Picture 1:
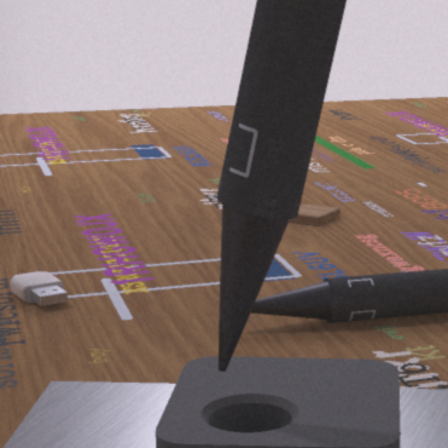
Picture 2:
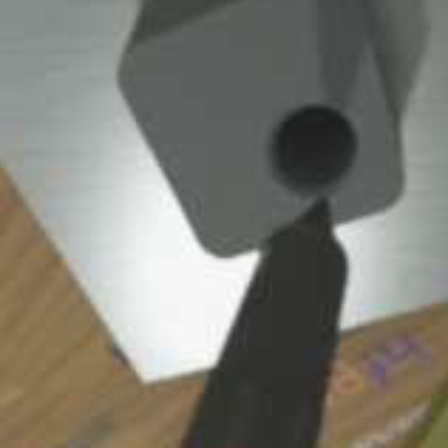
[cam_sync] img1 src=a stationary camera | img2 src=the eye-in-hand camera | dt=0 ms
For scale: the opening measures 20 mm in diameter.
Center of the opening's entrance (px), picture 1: (250, 412)
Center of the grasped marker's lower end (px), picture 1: (221, 370)
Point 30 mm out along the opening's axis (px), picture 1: (247, 292)
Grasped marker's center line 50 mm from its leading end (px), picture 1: (266, 164)
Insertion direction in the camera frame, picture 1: [-0.01, 0.94, 0.33]
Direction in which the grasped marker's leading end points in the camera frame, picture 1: [-0.23, 0.92, 0.31]
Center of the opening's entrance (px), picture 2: (315, 151)
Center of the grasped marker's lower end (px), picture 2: (323, 199)
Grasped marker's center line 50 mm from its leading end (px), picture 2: (297, 289)
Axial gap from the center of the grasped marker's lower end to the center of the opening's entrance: 10.7 mm
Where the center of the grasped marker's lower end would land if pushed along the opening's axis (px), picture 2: (324, 176)
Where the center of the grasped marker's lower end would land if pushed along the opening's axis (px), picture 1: (223, 412)

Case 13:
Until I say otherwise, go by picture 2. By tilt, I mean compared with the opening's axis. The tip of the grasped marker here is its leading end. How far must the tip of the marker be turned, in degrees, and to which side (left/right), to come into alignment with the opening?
5 degrees, left

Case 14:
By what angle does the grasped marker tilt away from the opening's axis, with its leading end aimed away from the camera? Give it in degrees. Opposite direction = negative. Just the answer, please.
12

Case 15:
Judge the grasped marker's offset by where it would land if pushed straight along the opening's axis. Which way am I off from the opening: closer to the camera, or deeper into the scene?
Deeper into the scene.

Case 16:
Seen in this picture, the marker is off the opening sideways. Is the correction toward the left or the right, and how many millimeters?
Toward the left, 2.4 mm

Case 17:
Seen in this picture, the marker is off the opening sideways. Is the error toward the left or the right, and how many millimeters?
Toward the right, 2.4 mm
